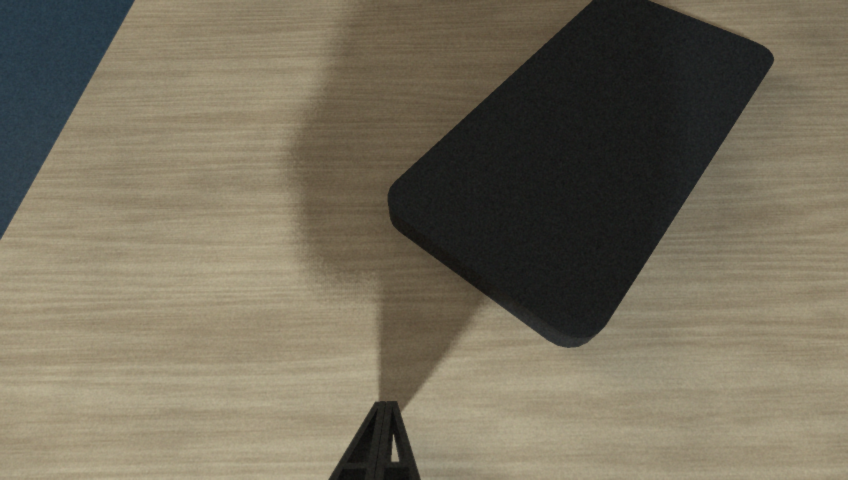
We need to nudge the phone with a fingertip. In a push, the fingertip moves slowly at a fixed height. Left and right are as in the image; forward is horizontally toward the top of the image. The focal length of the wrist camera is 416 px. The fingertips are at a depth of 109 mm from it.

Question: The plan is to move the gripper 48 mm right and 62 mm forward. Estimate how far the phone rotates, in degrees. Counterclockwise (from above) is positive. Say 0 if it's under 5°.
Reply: 0

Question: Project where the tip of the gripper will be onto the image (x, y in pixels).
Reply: [536, 214]

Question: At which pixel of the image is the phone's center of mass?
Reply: [597, 126]

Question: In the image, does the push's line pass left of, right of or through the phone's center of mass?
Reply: Through it
